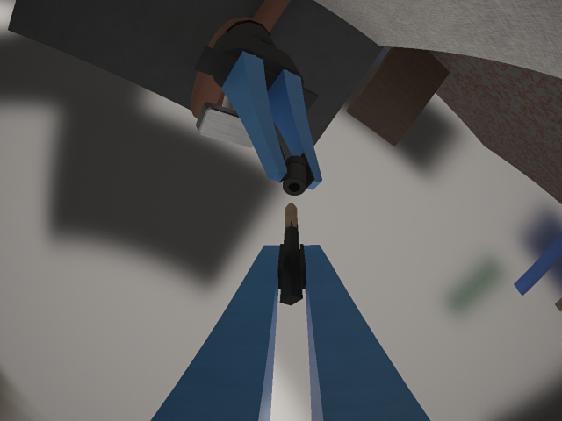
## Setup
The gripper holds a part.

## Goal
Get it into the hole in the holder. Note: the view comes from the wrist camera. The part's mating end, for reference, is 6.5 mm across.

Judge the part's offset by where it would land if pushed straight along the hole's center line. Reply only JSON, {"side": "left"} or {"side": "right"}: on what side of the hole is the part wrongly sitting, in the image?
{"side": "left"}

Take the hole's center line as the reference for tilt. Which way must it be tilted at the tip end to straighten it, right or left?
right

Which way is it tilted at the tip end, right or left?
left
